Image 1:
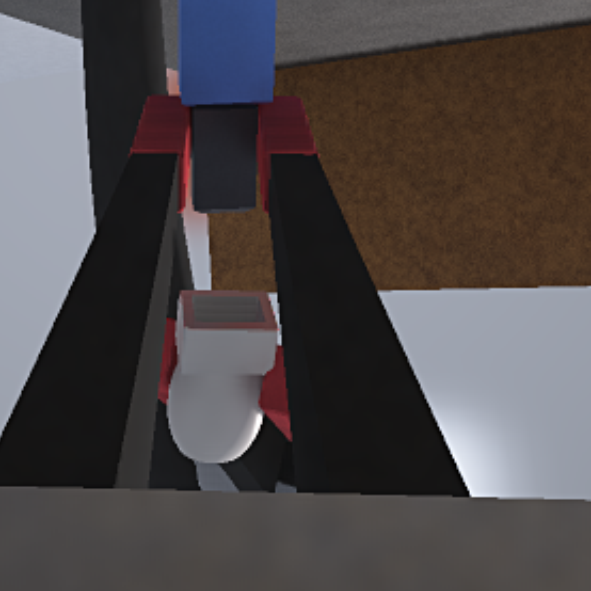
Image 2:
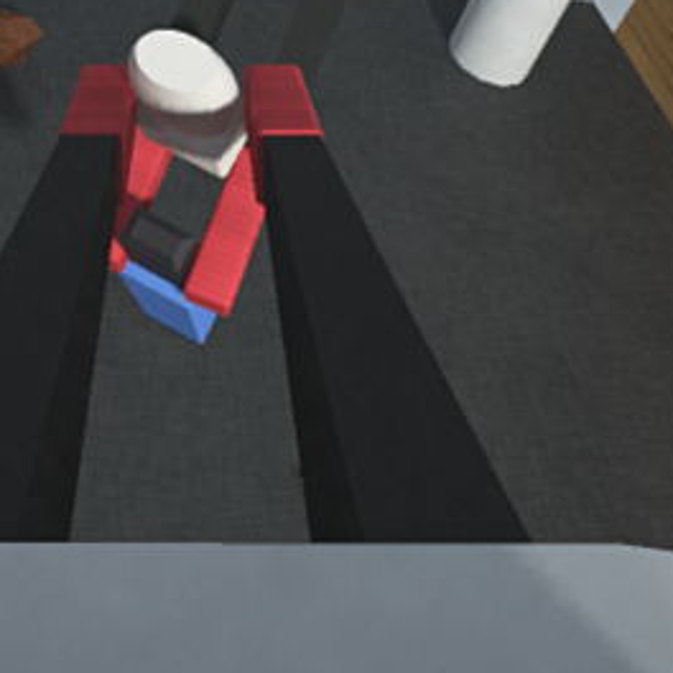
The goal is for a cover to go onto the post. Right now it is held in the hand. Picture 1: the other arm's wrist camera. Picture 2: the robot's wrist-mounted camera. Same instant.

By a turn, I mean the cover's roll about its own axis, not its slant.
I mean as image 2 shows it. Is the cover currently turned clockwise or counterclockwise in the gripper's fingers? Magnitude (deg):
29.7 degrees clockwise
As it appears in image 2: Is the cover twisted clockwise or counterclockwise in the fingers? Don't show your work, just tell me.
Clockwise
